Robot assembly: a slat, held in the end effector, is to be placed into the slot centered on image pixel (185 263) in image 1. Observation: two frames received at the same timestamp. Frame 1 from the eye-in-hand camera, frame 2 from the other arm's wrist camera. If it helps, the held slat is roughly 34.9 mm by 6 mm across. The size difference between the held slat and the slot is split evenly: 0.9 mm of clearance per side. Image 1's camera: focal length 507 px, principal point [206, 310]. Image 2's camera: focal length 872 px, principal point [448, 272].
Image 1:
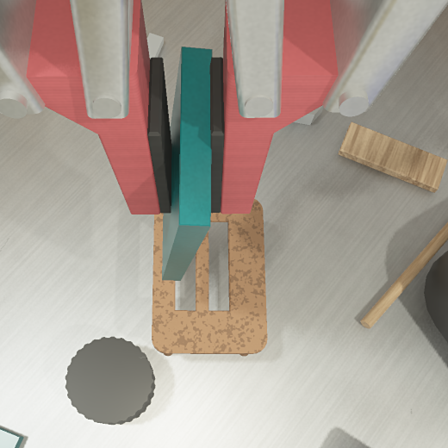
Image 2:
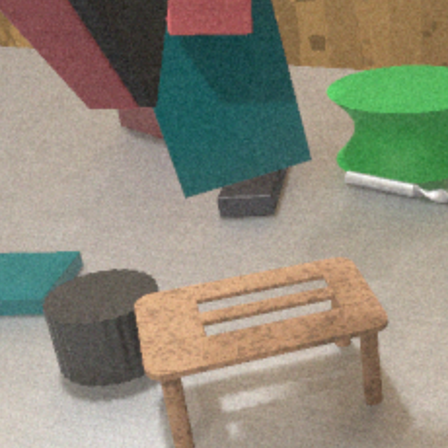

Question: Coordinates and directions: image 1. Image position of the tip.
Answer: [172, 226]

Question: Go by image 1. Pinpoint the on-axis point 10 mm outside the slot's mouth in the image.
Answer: [185, 255]

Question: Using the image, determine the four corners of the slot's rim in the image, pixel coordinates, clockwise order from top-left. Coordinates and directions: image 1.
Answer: [176, 219], [195, 220], [195, 310], [175, 309]

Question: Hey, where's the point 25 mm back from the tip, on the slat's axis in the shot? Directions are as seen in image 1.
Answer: [178, 203]

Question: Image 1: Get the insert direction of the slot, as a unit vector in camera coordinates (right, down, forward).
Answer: [-0.05, 0.24, 0.97]

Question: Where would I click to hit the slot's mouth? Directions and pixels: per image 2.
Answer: [263, 292]

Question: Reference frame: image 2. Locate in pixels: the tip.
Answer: [247, 174]

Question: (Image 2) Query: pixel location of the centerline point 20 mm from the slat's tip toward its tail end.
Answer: [227, 107]

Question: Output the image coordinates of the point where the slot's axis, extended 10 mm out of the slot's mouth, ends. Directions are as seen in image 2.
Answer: [259, 260]

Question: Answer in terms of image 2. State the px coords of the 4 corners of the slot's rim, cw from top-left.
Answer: [196, 299], [323, 273], [330, 285], [199, 312]

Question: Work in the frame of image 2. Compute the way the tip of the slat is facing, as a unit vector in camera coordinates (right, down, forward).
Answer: [0.13, 0.80, 0.59]

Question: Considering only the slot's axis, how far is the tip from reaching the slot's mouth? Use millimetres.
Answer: 33.9 mm

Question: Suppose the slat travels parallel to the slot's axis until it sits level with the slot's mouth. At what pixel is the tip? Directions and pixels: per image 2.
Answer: [263, 284]

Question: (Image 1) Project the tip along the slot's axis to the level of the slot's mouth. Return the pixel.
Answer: [173, 261]

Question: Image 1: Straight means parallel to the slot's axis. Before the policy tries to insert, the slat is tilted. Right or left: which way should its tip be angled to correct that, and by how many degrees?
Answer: Right, 4.6 degrees

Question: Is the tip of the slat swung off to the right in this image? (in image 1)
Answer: No.

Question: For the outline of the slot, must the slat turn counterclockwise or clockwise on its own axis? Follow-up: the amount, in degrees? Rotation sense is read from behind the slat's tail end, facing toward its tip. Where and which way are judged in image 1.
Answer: 0.0°

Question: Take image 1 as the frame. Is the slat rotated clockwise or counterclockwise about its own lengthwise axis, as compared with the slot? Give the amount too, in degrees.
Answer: 0.0°

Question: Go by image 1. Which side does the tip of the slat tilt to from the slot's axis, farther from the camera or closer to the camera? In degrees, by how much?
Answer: 8.6° farther

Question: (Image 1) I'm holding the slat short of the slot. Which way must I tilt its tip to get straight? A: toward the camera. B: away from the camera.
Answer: A

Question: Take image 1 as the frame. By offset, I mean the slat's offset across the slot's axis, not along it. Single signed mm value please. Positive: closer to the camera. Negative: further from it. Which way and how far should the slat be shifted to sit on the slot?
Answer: 0.8
